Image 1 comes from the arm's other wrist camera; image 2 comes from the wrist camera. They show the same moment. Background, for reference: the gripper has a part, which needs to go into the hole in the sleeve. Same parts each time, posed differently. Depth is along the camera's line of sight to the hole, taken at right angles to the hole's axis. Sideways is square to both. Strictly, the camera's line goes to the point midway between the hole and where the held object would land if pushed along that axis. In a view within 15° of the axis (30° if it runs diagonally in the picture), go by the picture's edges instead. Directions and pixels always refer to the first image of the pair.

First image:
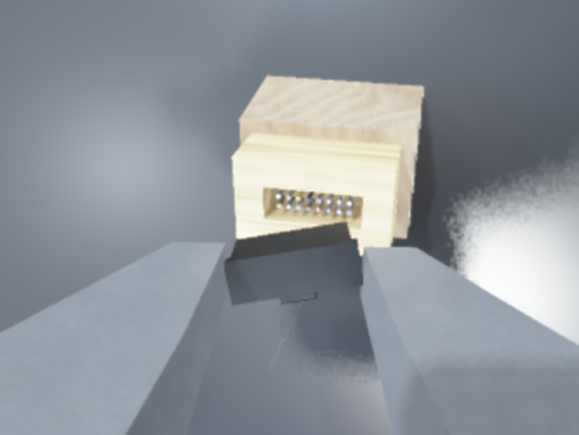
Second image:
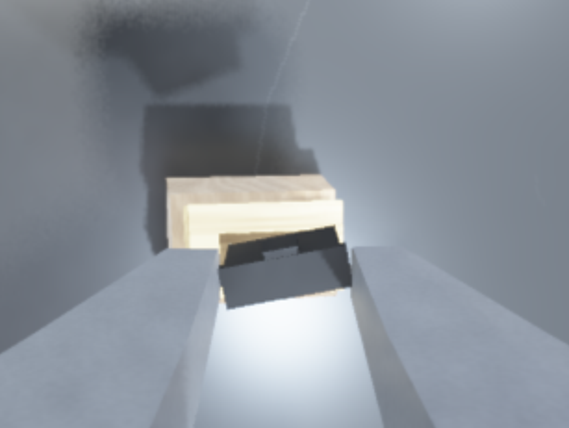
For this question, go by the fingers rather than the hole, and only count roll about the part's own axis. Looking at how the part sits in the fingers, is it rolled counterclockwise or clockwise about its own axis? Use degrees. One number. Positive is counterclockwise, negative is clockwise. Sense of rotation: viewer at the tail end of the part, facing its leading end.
11
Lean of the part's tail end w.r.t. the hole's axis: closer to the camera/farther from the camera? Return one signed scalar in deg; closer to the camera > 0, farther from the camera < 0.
18

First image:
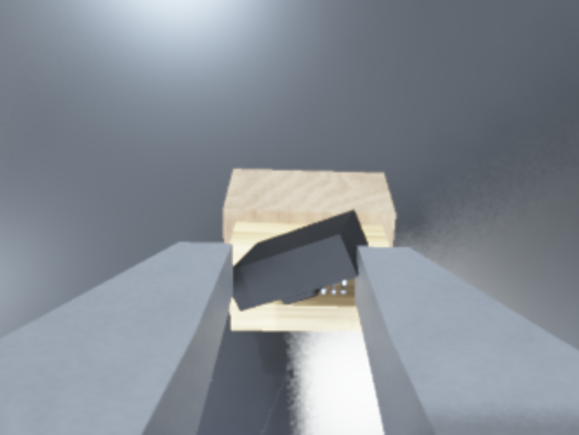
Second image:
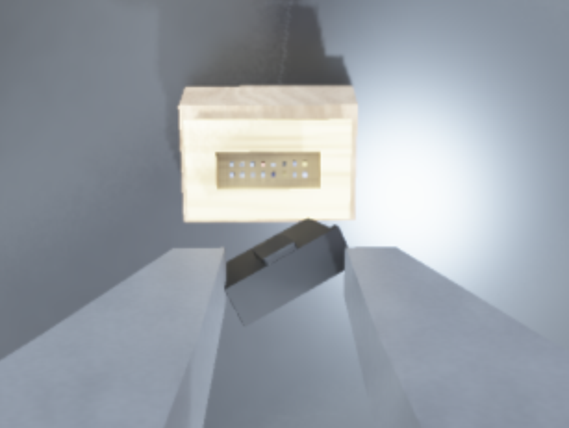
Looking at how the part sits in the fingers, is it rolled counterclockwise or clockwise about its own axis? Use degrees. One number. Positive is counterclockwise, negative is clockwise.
26
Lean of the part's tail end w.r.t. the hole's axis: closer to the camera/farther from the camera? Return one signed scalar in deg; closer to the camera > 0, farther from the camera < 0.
1

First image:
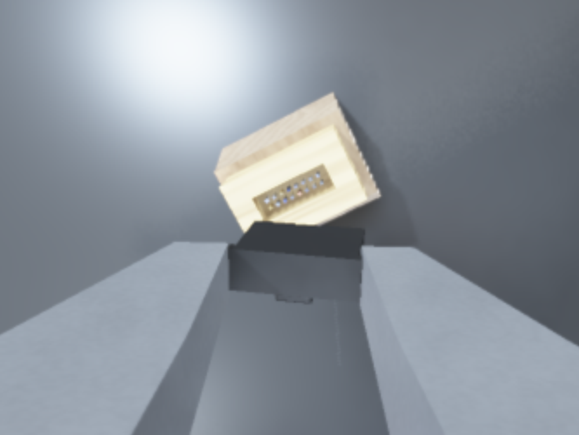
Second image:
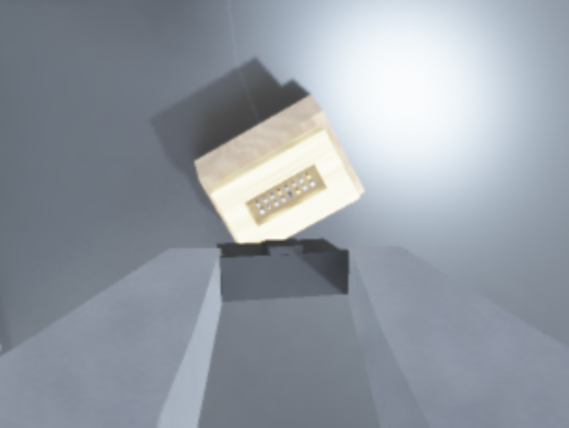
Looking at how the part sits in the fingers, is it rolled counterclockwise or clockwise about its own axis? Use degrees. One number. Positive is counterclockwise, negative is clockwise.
1
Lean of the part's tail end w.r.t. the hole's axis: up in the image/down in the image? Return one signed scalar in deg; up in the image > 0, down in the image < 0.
-4
